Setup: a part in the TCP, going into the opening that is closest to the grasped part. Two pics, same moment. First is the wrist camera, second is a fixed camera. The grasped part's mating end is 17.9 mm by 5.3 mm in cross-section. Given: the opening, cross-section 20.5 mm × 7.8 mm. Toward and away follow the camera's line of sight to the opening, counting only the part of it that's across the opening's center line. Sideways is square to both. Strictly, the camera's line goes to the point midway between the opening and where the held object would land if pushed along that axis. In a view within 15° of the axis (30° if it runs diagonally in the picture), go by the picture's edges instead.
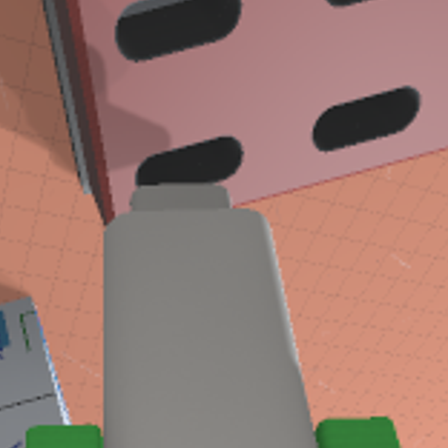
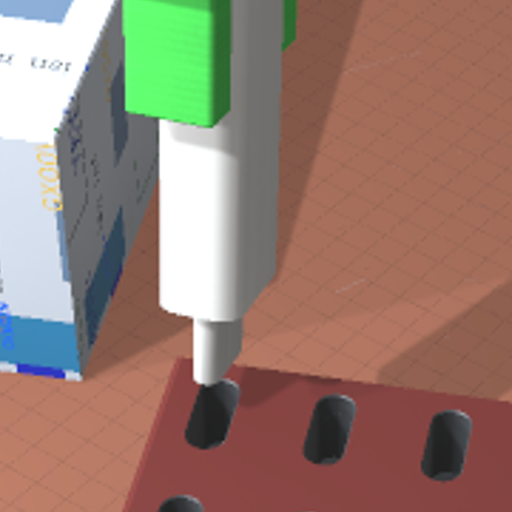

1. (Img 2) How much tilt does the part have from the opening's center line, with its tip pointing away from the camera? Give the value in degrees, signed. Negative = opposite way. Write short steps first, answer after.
Tip at [218, 364]
50 mm back along its center line: [221, 132]
If it were straight, that would be at [208, 160]
The difference has a component of 32.6 px farther from the camera
At about 3.26 px/mm, that's 32.6 / 3.26 = 10.0 mm
Its tail end leans asin(10.0 / 50) = 12° that way, so its tip points closer to the camera
So: -12
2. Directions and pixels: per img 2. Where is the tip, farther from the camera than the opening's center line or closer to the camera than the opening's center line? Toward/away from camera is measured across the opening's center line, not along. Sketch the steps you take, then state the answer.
Img 2: tip at [218, 364], opening at [212, 413]
Img 1: tip at [179, 197], opening at [189, 167]
Let g be the gap along the axis, d the offset away from img 2's camera, and s the offset to the right in img 2
s ≈ 1.5 mm
In img 2 it looks 9.7 mm out along the axis: 0.73 g + 0.68 d = 9.7
In img 1 it looks -3.9 mm across the axis (right is positive): -0.99 d + 0.14 s = -3.9
Solving: g = 9.4 mm, d = 4.2 mm
So: Farther
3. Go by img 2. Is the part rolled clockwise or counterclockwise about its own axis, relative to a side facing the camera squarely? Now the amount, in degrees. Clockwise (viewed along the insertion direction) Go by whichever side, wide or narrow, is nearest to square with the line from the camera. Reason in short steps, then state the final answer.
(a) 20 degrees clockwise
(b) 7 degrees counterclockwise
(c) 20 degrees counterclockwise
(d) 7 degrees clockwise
Across its tip, its midline runs from [206, 362] to [230, 366]
Square to the camera, that would run from [205, 364] to [230, 364]
So it's rolled about 20° clockwise
So: a
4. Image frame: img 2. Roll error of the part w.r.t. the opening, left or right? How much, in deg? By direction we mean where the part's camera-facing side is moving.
Left, 7 degrees
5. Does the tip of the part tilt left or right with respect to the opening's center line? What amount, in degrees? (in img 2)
Left, 3 degrees
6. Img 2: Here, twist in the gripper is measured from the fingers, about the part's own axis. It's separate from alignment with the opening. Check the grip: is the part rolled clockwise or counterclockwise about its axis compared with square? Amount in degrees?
0 degrees
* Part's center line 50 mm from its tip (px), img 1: [199, 395]
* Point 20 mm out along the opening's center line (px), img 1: [220, 225]
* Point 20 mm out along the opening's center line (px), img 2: [208, 338]
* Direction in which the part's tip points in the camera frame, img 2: [-0.11, 0.81, 0.57]
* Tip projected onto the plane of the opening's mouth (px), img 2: [219, 399]
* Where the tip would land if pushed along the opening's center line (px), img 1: [166, 171]
